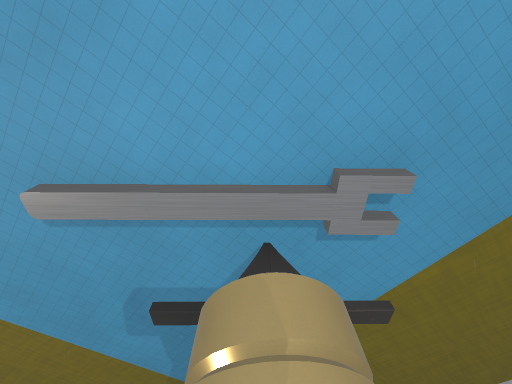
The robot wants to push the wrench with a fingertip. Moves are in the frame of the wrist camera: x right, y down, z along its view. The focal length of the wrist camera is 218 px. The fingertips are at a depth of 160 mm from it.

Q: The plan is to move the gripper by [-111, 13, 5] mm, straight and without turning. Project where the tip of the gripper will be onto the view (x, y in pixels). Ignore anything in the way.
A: [120, 261]

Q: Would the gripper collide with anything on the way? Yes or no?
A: No

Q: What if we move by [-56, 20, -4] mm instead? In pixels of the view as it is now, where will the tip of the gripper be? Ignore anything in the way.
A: [189, 275]

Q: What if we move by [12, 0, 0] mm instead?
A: [282, 246]
